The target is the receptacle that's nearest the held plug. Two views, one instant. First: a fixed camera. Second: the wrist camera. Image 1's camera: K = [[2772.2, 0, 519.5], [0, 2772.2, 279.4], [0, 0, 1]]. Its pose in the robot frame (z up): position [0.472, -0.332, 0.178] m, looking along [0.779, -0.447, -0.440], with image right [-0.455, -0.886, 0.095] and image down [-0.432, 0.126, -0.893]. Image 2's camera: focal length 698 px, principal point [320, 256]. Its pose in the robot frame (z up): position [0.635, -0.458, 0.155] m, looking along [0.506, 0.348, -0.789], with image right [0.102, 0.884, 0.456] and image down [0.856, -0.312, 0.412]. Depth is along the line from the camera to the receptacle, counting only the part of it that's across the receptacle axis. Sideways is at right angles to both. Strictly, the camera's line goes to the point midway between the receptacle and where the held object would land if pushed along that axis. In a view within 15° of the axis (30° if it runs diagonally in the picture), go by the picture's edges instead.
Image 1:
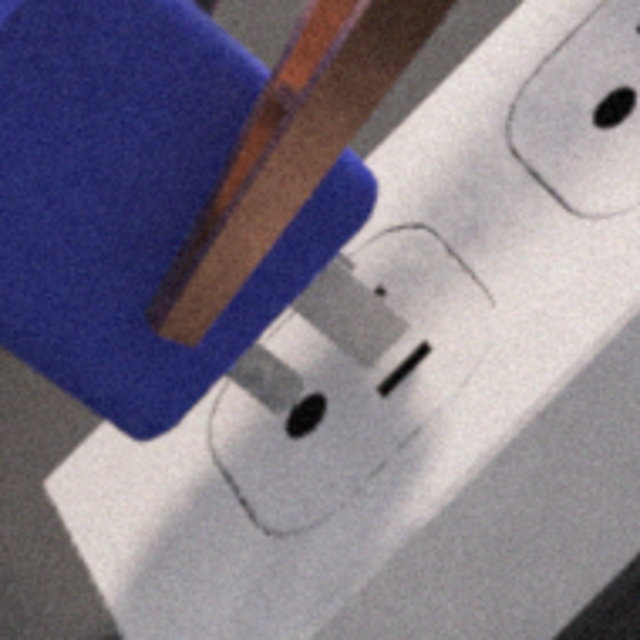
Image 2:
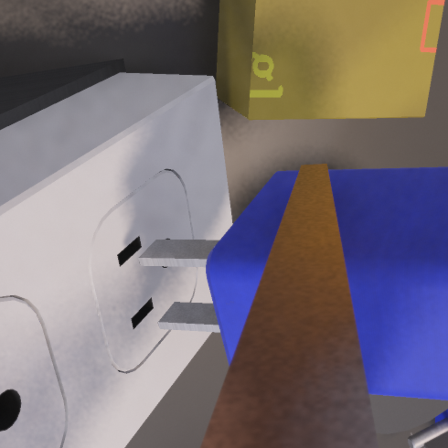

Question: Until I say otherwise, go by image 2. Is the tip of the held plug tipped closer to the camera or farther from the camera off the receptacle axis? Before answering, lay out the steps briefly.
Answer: Tip at [169, 269]
30 mm back along its center line: [331, 273]
If it were straight, that would be at [331, 289]
The difference has a component of 1.6 px closer to the camera
At about 1.61 px/mm, that's 1.6 / 1.61 = 1.0 mm
Its tail end leans asin(1.0 / 30) = 2° that way, so its tip points farther from the camera
Answer: Farther

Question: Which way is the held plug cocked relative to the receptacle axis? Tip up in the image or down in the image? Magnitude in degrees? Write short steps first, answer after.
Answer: Tip at [169, 269]
30 mm back along its center line: [331, 273]
If it were straight, that would be at [331, 289]
The difference has a component of 15.9 px up in the image
At about 6.08 px/mm, that's 15.9 / 6.08 = 2.6 mm
Its tail end leans asin(2.6 / 30) = 5° that way, so its tip points down in the image
Answer: Down, 5°

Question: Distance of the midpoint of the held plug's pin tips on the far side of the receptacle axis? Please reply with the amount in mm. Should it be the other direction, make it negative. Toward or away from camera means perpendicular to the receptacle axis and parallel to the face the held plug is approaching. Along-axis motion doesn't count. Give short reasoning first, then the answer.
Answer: Image 2: tip at [169, 269], receptacle at [151, 268]
Image 1: tip at [327, 352], receptacle at [346, 375]
Let g be the gap along the axis, d the offset away from image 2's camera, and s the offset downward in image 2
s ≈ -0.3 mm
In image 2 it looks 3.2 mm out along the axis: 0.87 g + 0.5 d = 3.2
In image 1 it looks -0.5 mm across the axis (down is positive): 0.76 d - 0.65 s = -0.5
Solving: g = 4.2 mm, d = -0.9 mm
Answer: -0.9
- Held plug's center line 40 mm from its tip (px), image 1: [64, 142]
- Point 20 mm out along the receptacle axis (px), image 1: [220, 266]
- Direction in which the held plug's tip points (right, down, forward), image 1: [0.56, 0.50, 0.66]
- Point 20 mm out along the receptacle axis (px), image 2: [253, 281]
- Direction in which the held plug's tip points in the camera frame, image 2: [-0.95, -0.02, 0.31]
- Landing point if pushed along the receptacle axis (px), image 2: [148, 266]
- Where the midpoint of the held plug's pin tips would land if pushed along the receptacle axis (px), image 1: [353, 375]

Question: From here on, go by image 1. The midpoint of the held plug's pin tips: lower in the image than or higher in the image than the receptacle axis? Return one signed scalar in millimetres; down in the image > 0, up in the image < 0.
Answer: -0.5

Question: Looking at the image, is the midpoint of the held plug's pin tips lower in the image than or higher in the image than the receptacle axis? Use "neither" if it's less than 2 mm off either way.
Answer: neither
